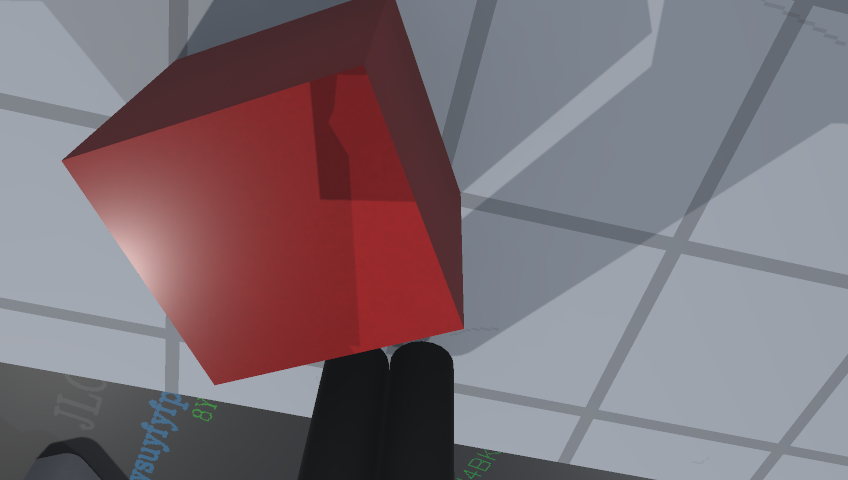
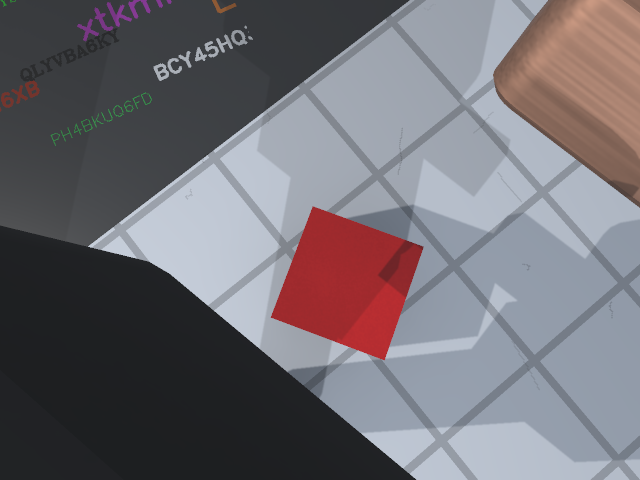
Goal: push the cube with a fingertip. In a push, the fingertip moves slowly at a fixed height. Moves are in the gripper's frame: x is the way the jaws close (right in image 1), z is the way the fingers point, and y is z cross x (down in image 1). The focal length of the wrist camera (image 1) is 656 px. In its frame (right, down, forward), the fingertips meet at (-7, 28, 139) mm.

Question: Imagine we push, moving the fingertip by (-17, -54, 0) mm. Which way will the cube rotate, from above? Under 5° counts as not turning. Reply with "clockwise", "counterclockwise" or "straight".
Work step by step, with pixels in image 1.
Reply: The push goes from (389, 372) to (280, 136).
In image 1, it goes mostly up.
The center of mass is at (305, 180). Projected to the push's height, it's at (317, 151).
The push's line passes left of the center of mass.
Pushing up, left of the center of mass, turns it clockwise.
Answer: clockwise
